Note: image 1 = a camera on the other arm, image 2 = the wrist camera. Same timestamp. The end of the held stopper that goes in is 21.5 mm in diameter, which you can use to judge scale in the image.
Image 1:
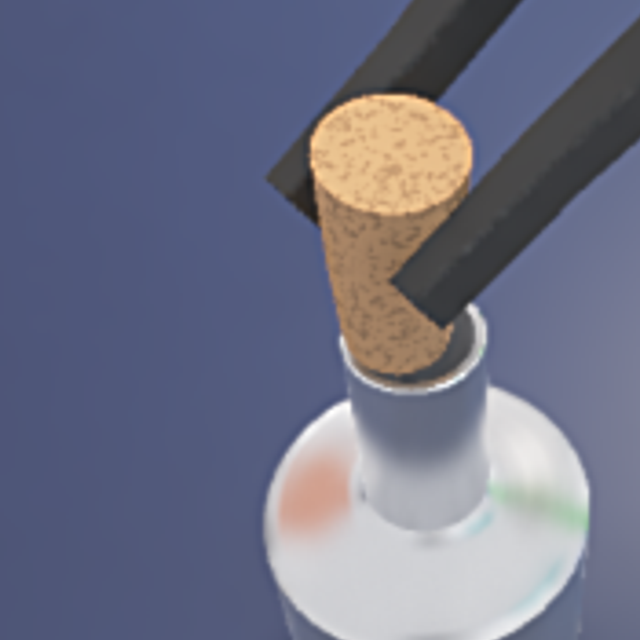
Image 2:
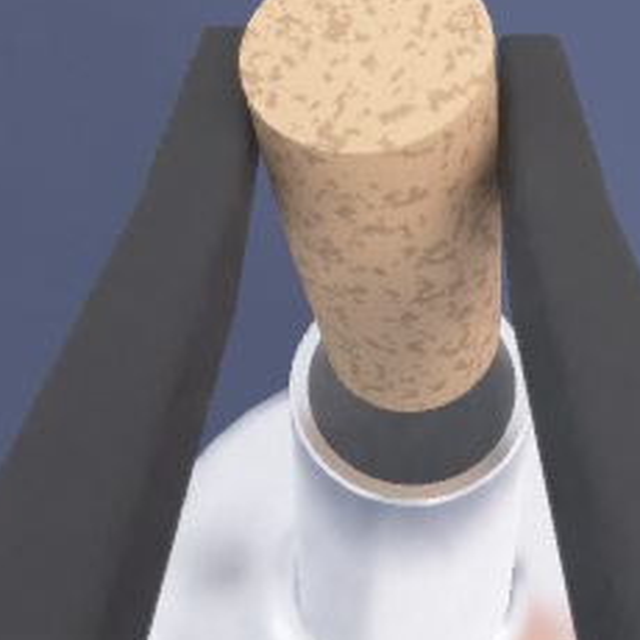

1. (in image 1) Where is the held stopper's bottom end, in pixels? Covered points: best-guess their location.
[396, 329]

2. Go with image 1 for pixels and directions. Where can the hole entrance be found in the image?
[413, 334]

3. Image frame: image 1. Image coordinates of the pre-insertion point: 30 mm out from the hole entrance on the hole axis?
[402, 214]

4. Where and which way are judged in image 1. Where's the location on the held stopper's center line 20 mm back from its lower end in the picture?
[394, 259]

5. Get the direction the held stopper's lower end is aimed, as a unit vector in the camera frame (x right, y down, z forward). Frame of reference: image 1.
[-0.14, 0.56, 0.82]

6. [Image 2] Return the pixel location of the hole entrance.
[411, 382]

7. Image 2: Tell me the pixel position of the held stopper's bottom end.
[412, 328]

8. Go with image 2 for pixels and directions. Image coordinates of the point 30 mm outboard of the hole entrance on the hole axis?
[418, 219]

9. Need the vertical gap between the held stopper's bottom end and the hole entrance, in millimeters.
4.5 mm

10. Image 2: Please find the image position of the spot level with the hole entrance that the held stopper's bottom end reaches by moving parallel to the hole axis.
[411, 351]

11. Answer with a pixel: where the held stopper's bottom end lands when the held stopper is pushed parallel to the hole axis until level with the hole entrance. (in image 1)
[398, 345]

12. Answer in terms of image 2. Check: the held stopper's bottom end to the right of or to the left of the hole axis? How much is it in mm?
left, 0.1 mm

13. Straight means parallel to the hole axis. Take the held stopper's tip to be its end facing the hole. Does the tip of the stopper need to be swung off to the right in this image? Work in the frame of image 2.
No.

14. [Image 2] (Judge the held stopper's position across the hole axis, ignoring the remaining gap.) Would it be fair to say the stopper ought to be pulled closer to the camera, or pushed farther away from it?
pulled

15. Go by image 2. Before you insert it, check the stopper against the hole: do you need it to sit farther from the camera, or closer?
Closer

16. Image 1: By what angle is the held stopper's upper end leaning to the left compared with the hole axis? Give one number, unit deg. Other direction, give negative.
-2.6

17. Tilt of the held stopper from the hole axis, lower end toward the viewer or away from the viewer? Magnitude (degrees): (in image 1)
away, 6.1°

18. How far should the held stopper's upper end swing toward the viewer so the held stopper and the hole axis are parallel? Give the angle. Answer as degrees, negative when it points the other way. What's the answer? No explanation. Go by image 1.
-6.1

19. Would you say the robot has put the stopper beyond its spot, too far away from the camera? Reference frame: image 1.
No
